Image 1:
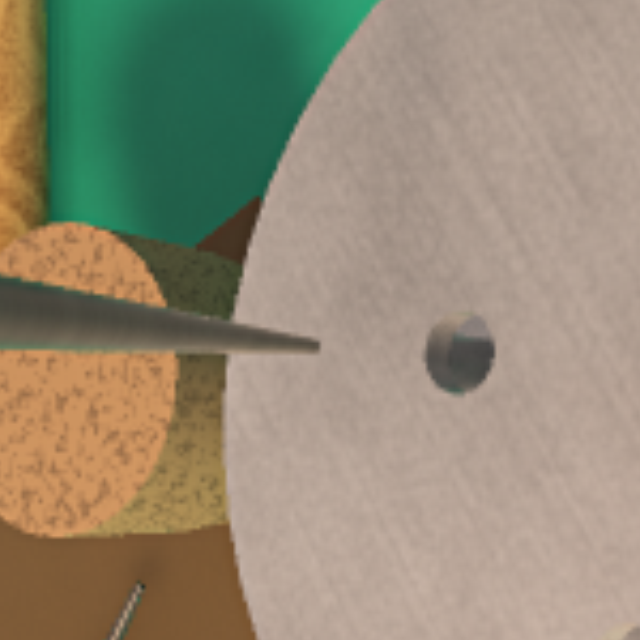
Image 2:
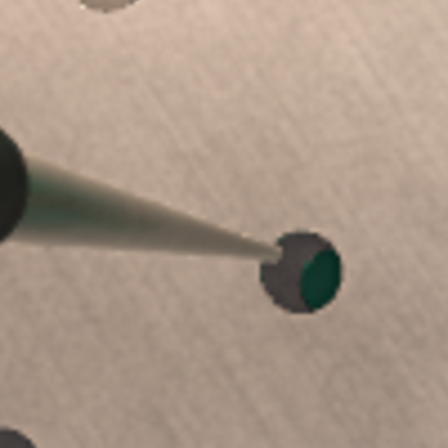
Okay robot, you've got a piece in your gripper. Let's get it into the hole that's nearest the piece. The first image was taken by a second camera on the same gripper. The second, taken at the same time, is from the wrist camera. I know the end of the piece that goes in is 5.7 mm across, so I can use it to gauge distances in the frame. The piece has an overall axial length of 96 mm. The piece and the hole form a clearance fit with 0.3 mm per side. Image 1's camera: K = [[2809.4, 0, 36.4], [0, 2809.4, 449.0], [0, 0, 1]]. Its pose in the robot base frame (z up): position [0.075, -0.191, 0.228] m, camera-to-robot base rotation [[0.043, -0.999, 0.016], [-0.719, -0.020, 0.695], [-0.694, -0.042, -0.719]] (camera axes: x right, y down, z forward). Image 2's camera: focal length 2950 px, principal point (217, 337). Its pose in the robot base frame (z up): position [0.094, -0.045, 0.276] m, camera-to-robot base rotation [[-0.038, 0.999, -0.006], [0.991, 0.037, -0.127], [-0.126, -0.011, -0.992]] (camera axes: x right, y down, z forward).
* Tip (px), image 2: (274, 253)
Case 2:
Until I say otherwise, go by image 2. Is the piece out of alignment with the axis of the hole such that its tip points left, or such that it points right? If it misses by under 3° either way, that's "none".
Right
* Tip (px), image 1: (313, 346)
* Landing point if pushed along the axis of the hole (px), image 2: (299, 262)
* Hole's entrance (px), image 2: (301, 272)
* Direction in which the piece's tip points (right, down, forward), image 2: [0.31, 0.04, 0.95]
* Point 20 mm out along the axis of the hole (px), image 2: (272, 263)
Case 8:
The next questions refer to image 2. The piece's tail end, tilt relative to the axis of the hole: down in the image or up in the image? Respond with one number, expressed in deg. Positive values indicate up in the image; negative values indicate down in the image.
1
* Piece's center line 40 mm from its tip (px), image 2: (69, 209)
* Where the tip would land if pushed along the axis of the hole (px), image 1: (460, 362)
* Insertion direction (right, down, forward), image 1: [0.69, 0.04, 0.72]
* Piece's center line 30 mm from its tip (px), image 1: (87, 321)
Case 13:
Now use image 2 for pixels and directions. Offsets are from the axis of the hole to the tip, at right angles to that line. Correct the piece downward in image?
Yes
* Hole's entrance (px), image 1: (459, 352)
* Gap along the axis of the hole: 18 mm
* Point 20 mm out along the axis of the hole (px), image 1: (291, 333)
